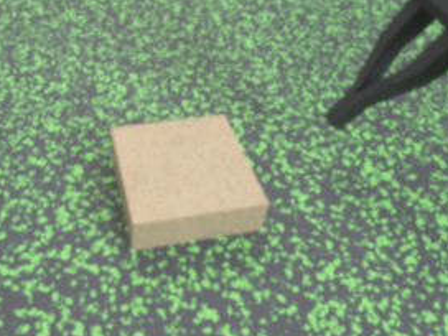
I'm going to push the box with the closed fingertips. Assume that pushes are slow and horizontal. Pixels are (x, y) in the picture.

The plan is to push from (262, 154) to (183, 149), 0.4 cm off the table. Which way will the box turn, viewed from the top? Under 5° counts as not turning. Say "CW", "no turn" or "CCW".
CCW
